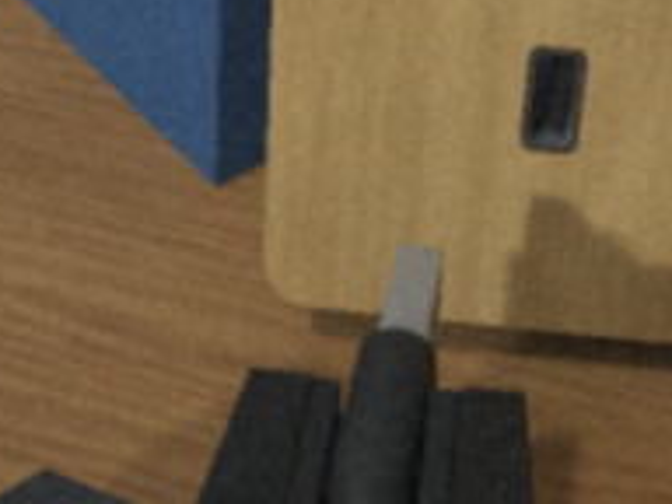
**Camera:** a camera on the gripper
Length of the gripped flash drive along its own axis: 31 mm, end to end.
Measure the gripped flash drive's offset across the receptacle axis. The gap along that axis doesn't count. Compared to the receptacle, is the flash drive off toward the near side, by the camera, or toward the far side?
Toward the far side, 6 mm.

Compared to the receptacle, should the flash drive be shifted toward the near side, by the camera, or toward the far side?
Toward the near side, 6 mm.

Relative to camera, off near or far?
Far

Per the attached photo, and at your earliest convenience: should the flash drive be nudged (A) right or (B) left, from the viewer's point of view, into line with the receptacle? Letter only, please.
A

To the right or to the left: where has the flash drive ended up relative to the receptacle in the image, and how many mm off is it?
To the left, 13 mm

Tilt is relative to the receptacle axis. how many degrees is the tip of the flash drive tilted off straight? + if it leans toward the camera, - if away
+3°

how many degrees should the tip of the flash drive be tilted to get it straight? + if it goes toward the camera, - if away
-3°

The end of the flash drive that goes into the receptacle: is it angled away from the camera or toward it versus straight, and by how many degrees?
Toward the camera, 3°

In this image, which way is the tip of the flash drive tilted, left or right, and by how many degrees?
Right, 3 degrees
